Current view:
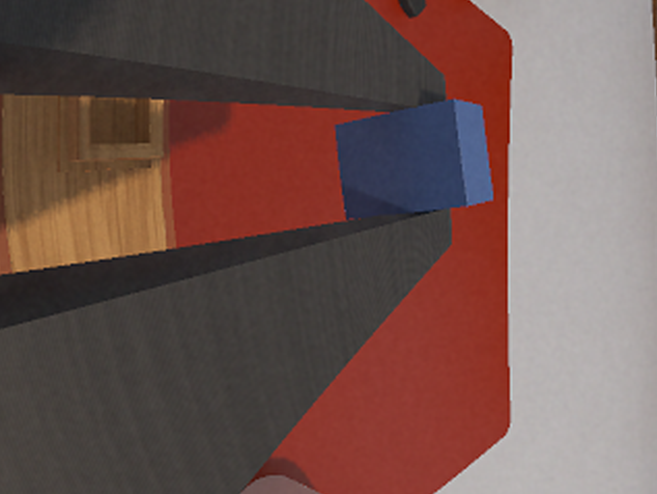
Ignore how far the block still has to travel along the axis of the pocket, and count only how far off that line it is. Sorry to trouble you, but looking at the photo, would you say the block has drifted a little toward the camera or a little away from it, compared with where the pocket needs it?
away
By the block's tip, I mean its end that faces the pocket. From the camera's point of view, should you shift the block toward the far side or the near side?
The near side
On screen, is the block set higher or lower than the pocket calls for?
lower
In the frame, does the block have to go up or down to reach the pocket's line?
It has to go up in the frame.
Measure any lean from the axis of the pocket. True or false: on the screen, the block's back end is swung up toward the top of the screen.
True
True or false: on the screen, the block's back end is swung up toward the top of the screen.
True
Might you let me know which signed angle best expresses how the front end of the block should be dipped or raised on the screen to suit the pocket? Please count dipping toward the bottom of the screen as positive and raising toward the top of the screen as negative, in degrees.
-4.6°
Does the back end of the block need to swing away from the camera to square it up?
No
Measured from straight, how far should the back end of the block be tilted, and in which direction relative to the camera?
6.6°, toward the camera
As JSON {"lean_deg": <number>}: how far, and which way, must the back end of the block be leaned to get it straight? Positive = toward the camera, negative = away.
{"lean_deg": 6.6}
